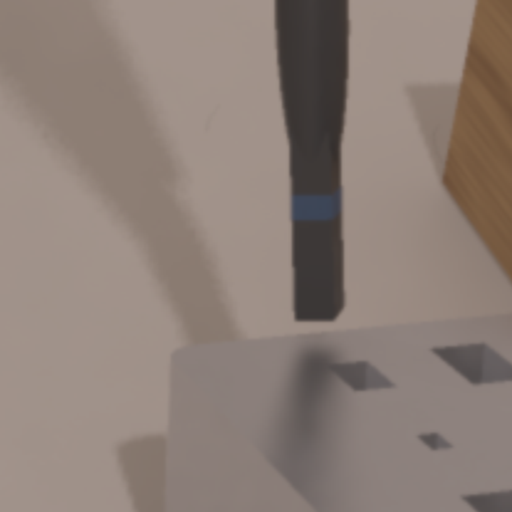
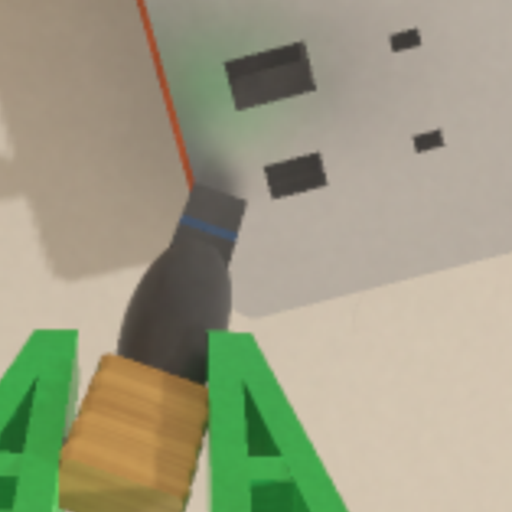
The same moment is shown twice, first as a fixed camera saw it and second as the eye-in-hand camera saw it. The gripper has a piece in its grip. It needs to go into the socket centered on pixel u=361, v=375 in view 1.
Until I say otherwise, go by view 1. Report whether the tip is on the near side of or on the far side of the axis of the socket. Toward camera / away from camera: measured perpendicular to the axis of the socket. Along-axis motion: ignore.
far side
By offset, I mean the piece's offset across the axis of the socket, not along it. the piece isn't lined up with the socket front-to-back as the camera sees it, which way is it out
back, away from the camera
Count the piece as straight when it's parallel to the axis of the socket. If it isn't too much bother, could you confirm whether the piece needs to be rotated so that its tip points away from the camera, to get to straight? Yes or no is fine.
Yes
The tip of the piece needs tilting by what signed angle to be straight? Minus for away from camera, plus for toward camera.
-9°
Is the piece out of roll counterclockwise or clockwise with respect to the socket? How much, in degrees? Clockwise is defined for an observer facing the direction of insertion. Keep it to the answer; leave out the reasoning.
clockwise, 33°
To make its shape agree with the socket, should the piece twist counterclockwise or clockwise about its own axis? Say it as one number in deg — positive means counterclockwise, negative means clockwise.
33
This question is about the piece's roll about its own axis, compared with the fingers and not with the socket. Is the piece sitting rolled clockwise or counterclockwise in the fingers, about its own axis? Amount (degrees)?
clockwise, 16°
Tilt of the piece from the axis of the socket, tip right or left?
right
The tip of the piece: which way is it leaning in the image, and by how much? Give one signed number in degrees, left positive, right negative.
-5°
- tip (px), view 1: (319, 314)
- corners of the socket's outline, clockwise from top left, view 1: (325, 364), (367, 360), (397, 387), (355, 391)
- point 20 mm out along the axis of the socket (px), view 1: (374, 174)
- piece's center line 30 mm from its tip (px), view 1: (311, 7)
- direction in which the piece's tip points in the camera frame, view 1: [0.04, 0.99, 0.17]
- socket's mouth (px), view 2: (295, 175)
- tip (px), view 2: (216, 205)
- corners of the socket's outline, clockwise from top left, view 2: (263, 166), (320, 151), (328, 185), (272, 200)
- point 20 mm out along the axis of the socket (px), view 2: (316, 234)
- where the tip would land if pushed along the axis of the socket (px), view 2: (214, 198)
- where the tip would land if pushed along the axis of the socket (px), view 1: (318, 339)
